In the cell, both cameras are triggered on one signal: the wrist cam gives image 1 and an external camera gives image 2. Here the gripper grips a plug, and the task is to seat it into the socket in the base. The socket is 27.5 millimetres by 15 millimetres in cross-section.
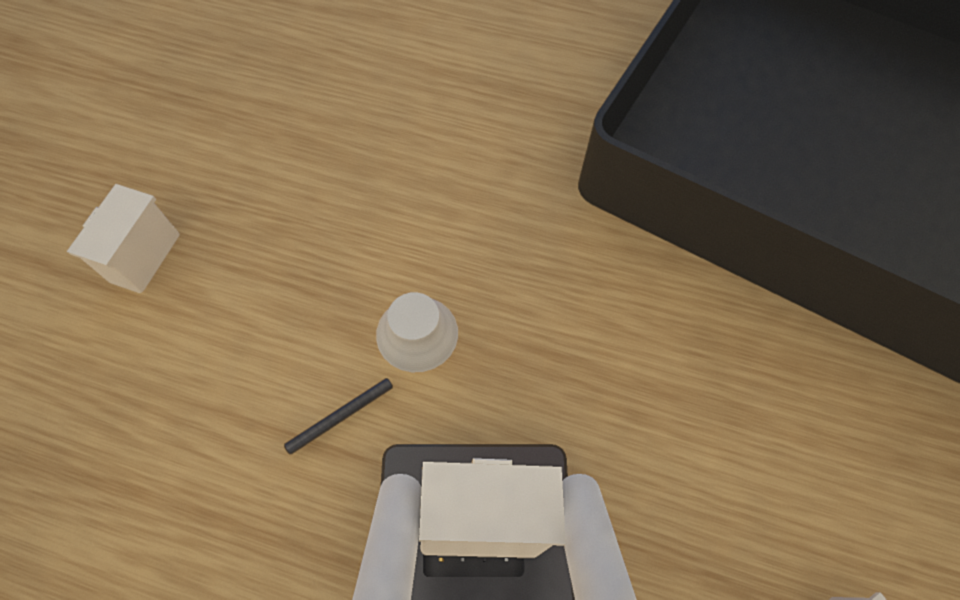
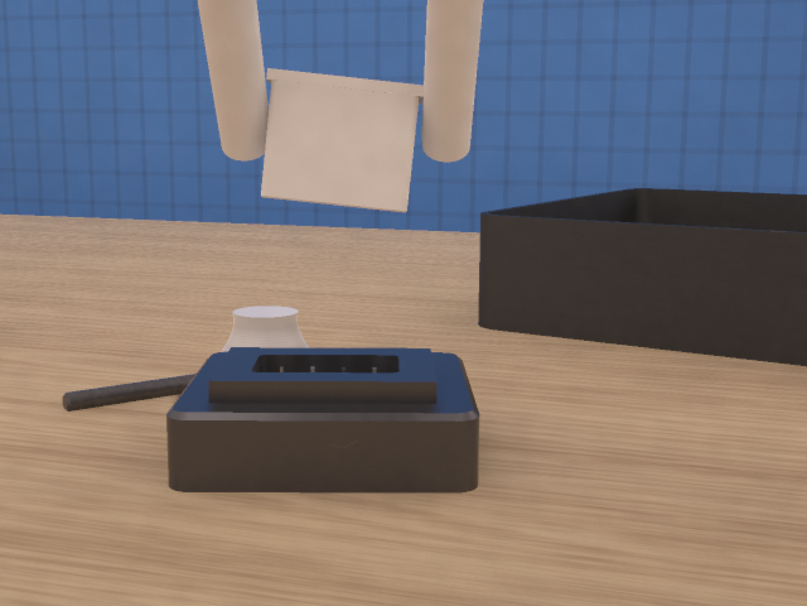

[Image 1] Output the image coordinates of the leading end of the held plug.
(480, 523)
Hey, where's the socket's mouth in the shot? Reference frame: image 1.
(473, 547)
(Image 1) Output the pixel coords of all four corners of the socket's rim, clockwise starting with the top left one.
(424, 518), (522, 518), (524, 577), (422, 577)
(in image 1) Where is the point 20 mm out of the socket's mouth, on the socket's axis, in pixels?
(473, 542)
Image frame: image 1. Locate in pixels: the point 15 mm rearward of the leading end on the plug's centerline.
(488, 510)
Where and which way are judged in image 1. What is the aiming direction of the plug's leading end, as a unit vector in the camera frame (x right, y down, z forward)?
[-0.10, 0.48, 0.87]
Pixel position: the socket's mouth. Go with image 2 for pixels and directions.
(327, 363)
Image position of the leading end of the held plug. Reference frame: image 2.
(335, 204)
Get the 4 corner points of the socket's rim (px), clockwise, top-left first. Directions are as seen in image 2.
(259, 354), (398, 355), (399, 372), (250, 372)
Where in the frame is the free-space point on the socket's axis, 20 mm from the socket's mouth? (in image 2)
(326, 259)
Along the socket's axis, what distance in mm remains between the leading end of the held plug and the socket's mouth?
30 mm
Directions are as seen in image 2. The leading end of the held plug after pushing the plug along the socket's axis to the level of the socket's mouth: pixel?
(336, 359)
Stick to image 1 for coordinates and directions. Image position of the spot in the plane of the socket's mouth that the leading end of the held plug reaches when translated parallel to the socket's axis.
(479, 533)
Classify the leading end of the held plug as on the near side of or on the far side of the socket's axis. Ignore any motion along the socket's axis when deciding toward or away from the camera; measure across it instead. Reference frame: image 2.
Far side
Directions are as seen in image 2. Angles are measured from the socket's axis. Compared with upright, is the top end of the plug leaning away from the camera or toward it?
away
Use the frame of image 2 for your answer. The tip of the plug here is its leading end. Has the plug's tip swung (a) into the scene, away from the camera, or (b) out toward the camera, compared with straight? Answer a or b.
b
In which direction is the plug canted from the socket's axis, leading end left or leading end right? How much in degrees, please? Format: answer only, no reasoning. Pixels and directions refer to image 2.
6 degrees left
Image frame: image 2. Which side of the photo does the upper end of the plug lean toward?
The right.
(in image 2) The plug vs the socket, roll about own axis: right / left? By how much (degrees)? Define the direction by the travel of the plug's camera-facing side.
1 degree left
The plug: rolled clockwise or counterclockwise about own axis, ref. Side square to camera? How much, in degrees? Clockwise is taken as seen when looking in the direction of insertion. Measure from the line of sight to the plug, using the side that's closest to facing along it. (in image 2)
3 degrees clockwise
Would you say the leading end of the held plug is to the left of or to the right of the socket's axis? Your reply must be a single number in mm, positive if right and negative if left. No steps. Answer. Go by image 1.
2
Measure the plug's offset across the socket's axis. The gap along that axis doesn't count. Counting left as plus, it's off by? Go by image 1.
-2 mm
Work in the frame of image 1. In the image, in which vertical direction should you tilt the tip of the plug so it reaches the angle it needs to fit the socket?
Up
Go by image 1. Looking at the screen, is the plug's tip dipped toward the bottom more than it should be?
Yes
